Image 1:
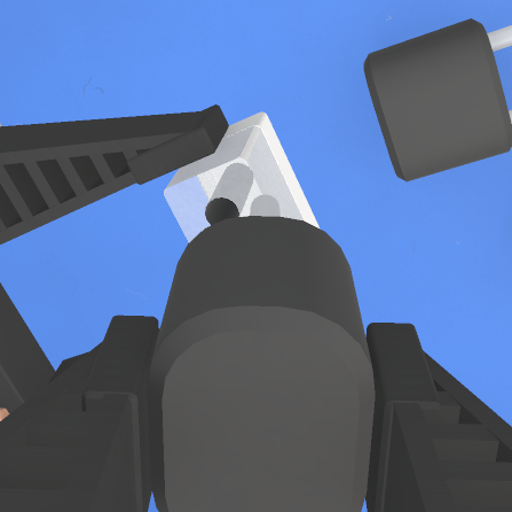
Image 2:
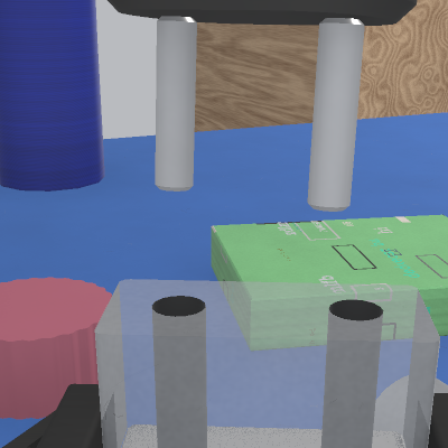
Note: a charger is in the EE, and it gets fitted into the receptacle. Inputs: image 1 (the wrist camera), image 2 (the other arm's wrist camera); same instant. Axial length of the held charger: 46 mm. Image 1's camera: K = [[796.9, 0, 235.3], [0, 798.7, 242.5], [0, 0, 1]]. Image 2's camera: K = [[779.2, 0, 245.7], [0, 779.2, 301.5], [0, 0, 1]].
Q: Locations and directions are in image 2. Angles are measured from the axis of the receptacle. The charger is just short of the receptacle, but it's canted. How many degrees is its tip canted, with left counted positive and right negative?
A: +2°
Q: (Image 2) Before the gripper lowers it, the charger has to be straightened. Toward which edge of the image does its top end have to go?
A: Left
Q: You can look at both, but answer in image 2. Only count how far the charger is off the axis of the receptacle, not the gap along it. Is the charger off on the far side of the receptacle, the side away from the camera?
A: Yes
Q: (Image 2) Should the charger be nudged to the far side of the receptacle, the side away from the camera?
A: No
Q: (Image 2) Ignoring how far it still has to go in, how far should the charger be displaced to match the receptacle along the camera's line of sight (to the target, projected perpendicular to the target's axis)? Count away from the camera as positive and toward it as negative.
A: -5.8 mm
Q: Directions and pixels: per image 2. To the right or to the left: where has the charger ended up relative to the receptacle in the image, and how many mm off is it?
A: To the left, 2.3 mm
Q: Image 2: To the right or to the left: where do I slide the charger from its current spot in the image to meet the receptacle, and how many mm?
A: To the right, 2.3 mm
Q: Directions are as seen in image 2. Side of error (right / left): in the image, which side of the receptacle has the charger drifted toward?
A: Left
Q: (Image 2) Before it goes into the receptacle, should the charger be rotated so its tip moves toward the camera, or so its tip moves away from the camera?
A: It should be rotated so its tip moves away from the camera.
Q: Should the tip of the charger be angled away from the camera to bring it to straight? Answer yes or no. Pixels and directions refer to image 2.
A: yes
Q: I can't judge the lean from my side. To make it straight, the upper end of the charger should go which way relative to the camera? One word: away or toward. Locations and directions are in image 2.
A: toward
